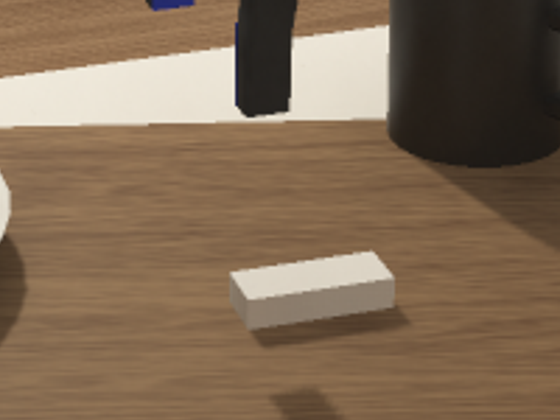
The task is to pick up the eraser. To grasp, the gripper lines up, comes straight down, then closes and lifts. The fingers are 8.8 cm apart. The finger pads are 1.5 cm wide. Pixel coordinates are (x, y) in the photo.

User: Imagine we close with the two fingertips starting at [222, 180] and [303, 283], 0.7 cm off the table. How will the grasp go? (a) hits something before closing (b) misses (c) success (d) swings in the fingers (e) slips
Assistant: a
